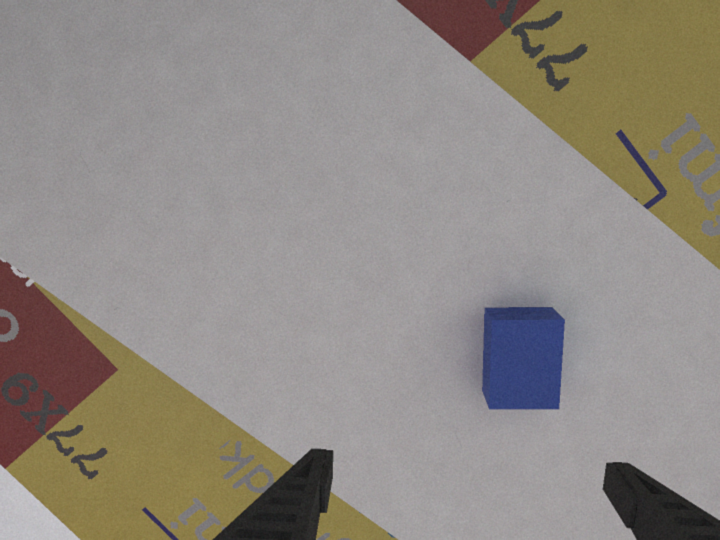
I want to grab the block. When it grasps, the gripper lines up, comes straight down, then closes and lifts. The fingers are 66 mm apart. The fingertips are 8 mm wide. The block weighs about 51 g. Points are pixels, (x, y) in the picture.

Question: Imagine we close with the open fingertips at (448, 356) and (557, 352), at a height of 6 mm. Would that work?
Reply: Yes.
